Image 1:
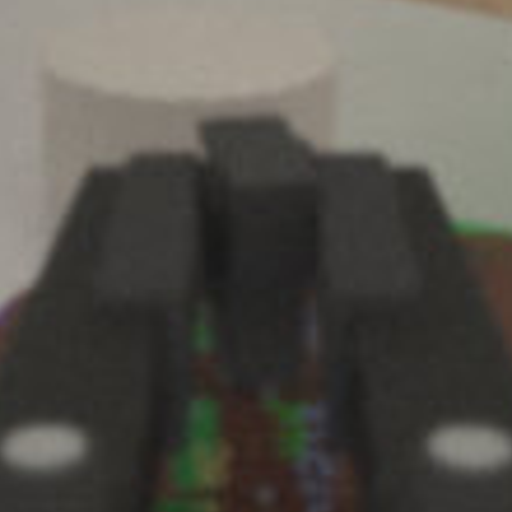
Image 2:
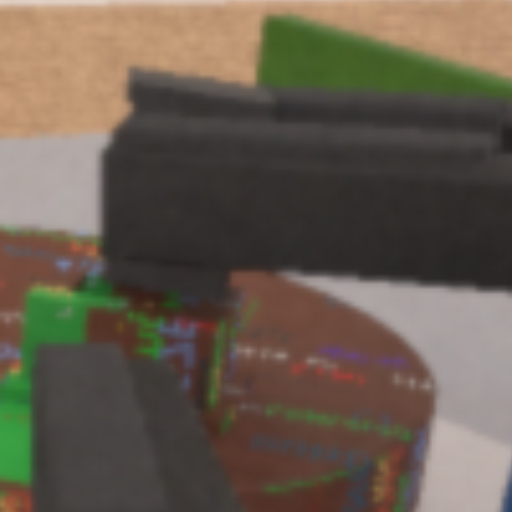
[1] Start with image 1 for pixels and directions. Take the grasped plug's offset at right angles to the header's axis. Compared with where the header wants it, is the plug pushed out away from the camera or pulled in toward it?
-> Pulled in
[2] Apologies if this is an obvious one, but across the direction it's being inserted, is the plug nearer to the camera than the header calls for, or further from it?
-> nearer
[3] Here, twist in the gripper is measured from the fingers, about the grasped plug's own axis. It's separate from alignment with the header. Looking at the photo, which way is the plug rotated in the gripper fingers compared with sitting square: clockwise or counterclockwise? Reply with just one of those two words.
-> counterclockwise
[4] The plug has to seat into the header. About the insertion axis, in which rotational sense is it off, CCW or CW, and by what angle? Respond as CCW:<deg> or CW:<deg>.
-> CCW:13
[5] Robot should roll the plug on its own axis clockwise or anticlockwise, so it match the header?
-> clockwise
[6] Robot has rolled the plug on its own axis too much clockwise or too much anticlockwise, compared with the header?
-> anticlockwise
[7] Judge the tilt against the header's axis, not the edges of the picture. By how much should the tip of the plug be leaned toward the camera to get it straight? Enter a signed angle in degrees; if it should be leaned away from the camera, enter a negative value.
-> 4°
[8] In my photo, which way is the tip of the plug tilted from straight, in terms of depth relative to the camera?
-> Away from the camera
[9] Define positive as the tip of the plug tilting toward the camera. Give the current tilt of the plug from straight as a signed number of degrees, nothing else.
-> -4
